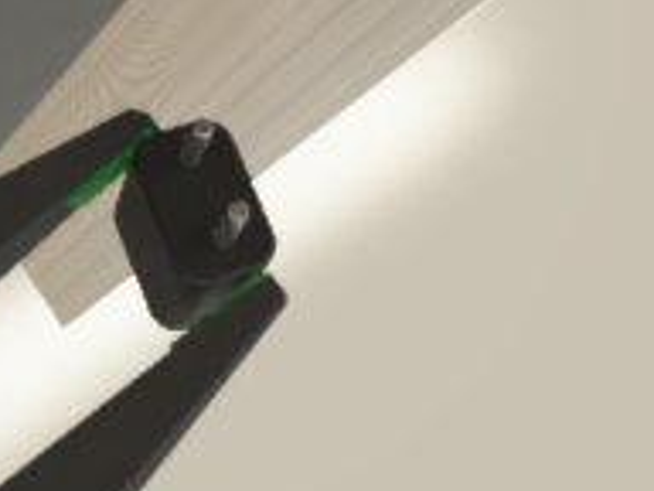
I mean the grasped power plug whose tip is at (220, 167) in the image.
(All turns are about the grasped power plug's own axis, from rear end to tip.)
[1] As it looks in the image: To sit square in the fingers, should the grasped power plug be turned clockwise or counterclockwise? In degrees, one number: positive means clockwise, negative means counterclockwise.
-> -15.0
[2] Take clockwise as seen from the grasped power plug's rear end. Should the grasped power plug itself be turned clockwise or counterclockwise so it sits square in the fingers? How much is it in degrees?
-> 15.0 degrees clockwise
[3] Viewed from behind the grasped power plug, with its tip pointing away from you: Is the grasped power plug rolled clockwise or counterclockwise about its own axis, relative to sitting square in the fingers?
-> counterclockwise
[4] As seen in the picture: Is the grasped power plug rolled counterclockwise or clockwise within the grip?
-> clockwise
